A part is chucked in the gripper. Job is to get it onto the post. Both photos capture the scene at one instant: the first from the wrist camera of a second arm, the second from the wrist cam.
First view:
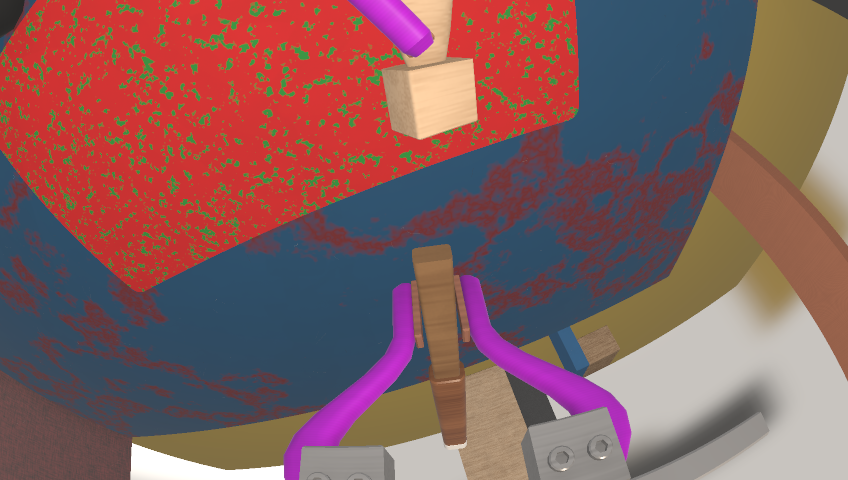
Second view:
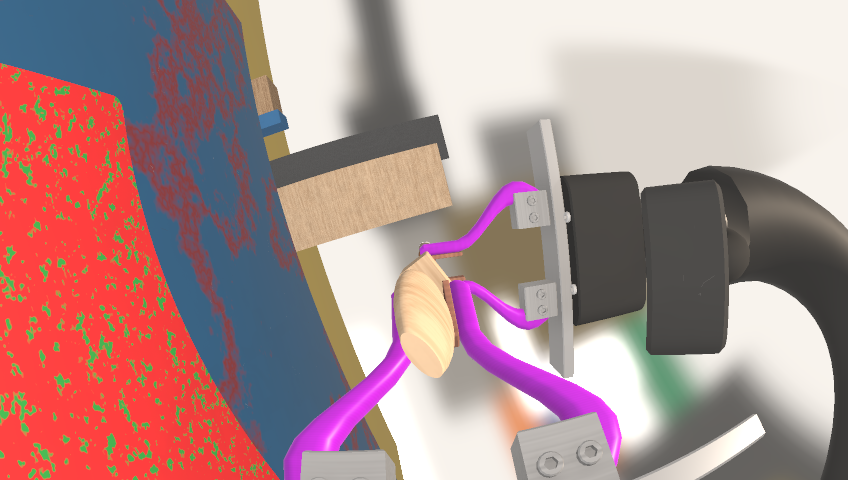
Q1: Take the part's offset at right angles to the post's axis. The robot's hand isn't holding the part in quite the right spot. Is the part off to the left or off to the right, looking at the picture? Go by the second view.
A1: It's off to the left.
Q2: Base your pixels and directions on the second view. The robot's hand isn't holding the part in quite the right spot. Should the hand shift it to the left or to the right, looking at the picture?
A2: It should shift it to the right.
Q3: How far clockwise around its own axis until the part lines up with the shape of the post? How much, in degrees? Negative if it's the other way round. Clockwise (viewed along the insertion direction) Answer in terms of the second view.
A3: +31
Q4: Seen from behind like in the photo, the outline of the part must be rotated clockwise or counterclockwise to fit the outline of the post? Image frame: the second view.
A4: clockwise
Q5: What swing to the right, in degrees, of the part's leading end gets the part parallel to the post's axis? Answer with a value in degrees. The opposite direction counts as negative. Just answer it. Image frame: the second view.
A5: -2
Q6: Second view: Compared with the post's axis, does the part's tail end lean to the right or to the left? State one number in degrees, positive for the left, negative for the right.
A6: +2
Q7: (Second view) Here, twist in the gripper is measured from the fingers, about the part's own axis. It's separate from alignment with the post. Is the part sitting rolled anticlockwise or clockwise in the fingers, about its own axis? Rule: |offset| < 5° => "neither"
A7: Anticlockwise
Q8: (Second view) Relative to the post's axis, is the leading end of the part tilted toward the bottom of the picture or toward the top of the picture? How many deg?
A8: Up, 1°
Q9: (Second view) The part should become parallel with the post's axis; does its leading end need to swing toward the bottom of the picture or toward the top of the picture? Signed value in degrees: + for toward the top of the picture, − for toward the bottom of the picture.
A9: -1
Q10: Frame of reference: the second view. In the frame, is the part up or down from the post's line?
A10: It's up from the line in the frame.
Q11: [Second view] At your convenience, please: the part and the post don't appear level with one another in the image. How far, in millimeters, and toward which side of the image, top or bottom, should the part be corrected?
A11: Toward the bottom, 4 mm
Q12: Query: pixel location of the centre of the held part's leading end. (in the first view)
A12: (434, 125)
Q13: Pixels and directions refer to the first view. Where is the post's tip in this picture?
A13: (431, 253)
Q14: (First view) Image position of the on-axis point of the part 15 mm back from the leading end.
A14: (425, 51)
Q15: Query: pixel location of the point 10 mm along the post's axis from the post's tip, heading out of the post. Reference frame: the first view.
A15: (427, 221)
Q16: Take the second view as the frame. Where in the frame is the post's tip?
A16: (430, 274)
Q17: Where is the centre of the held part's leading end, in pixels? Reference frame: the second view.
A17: (427, 276)
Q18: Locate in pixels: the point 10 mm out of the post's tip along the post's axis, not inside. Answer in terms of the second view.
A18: (431, 277)
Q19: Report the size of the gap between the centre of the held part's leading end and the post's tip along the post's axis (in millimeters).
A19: 32 mm
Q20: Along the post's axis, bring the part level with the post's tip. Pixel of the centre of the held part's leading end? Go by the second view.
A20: (426, 265)
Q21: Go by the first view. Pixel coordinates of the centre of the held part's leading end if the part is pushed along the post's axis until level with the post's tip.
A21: (446, 248)
